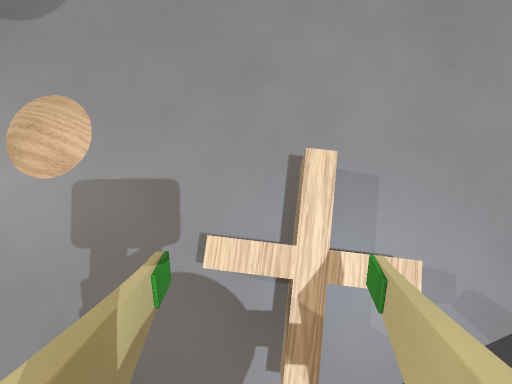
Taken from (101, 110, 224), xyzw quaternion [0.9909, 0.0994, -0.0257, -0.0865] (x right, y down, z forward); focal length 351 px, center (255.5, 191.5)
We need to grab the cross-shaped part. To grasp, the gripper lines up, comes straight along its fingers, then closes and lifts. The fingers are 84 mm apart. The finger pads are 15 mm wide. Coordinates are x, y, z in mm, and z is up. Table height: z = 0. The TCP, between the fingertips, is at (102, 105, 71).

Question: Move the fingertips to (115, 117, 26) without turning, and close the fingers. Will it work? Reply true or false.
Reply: false
